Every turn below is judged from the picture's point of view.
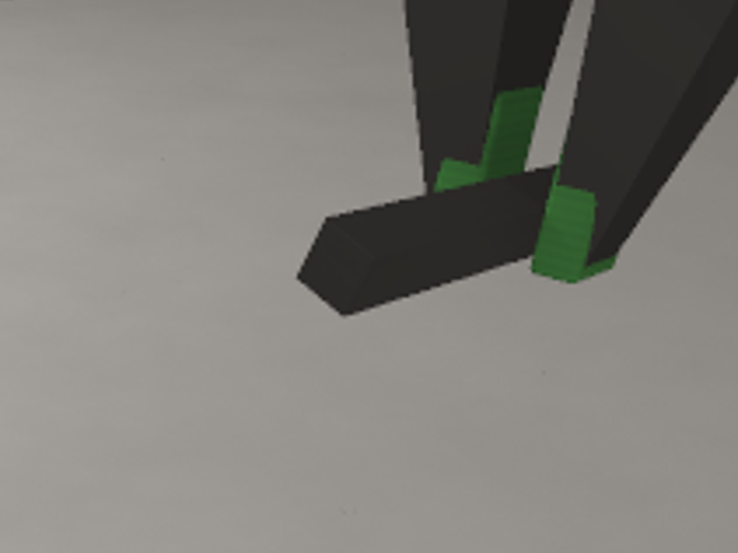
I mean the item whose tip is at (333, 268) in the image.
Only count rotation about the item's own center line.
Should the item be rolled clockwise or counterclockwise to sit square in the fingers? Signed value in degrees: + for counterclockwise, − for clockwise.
+20

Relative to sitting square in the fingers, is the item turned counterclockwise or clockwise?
Clockwise
